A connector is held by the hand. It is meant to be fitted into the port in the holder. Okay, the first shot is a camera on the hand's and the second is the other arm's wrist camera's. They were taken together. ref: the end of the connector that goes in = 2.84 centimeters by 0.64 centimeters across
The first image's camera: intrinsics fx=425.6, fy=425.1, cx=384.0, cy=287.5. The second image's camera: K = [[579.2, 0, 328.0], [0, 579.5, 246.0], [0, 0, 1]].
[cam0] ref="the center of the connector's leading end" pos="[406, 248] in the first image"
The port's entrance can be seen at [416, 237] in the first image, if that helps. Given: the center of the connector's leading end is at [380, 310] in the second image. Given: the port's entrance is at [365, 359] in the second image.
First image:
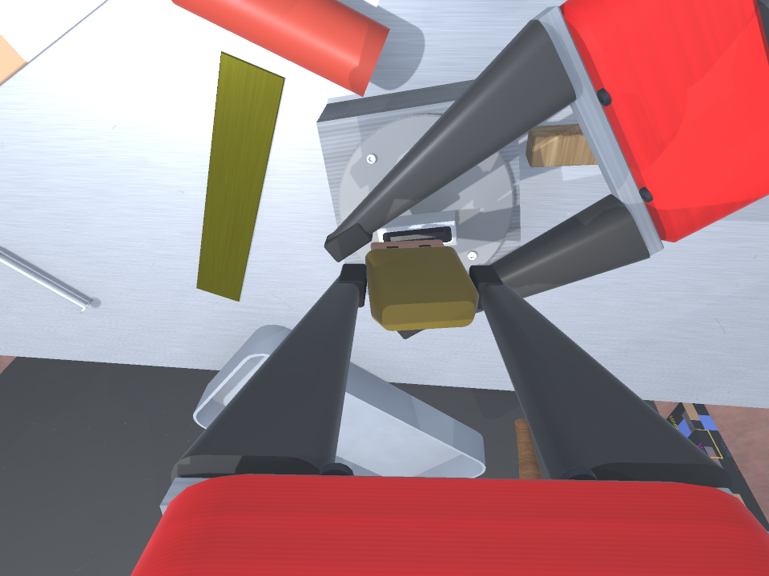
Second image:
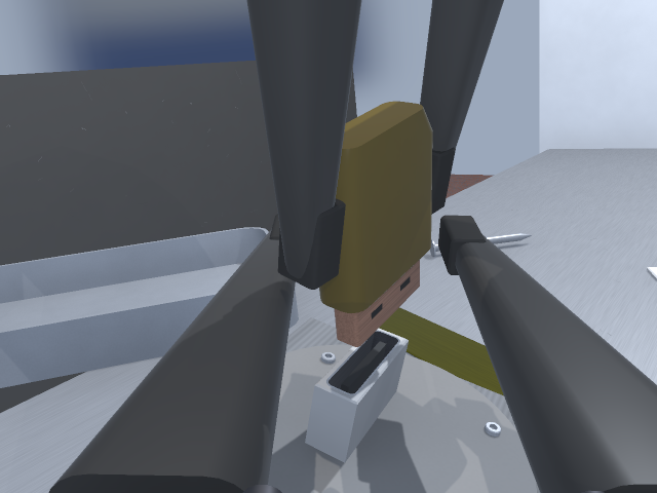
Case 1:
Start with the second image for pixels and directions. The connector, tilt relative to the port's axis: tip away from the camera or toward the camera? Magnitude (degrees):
10° away

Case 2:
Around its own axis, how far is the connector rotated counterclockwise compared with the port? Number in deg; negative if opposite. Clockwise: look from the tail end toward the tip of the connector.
-9

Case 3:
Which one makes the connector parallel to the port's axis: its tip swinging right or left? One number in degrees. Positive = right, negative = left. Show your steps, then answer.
Tip at [380, 310]
30 mm back along its center line: [375, 198]
If it were straight, that would be at [405, 192]
The difference has a component of 27.8 px left
At about 4.65 px/mm, that's 27.8 / 4.65 = 6.0 mm
Its tail end leans asin(6.0 / 30) = 12° that way, so its tip points right
Answer: -12

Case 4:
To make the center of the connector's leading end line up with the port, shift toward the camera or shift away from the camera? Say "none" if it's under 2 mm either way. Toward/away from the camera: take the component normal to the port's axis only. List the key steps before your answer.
The second image: tip at [380, 310], port at [365, 359]
The first image: tip at [406, 248], port at [416, 237]
Let g be the gap along the axis, d the offset away from the second image's camera, and s the offset to the right in the second image
s ≈ 1.0 mm
In the second image it looks 12.0 mm out along the axis: 0.83 g + 0.55 d = 12.0
In the first image it looks -3.1 mm across the axis (right is positive): -0.81 d - 0.58 s = -3.1
Solving: g = 12.4 mm, d = 3.1 mm
Answer: Toward

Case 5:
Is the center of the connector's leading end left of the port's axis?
No

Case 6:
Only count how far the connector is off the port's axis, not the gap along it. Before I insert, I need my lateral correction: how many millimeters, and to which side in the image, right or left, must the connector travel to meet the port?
1.0 mm, left
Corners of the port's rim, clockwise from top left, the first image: [382, 232], [450, 225], [452, 241], [384, 248]
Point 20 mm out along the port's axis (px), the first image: [413, 254]
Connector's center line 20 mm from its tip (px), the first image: [414, 272]
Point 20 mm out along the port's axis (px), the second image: [381, 287]
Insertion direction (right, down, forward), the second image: [-0.15, 0.91, 0.40]
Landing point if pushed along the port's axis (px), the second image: [371, 353]
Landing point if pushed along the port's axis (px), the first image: [409, 238]

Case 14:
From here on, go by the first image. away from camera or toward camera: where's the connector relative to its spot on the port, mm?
away from camera, 1.1 mm
